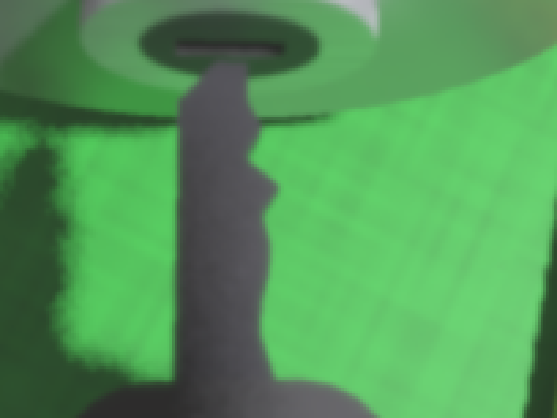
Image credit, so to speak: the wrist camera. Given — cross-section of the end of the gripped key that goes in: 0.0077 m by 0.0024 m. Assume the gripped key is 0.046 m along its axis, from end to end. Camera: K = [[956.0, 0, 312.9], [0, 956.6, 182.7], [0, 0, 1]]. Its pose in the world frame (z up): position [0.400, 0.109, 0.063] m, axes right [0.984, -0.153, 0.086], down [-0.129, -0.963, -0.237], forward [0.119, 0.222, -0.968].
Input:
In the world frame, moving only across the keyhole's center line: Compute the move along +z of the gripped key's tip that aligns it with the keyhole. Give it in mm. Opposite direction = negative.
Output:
0

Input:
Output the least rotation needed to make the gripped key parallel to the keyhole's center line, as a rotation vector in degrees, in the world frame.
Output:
[0, 0, 0]

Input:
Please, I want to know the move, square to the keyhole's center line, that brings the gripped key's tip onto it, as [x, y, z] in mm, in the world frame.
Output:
[-0.1, 0.0, -0.2]

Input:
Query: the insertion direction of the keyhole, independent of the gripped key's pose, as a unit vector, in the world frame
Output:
[0.14, 0.99, 0.00]
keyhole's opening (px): (230, 47)
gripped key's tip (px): (231, 68)
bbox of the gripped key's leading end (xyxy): [215, 61, 247, 73]
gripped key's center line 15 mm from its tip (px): (229, 268)
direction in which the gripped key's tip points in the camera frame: [-0.01, -0.97, 0.24]
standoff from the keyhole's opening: 2 mm
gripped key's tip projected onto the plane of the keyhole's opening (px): (231, 46)
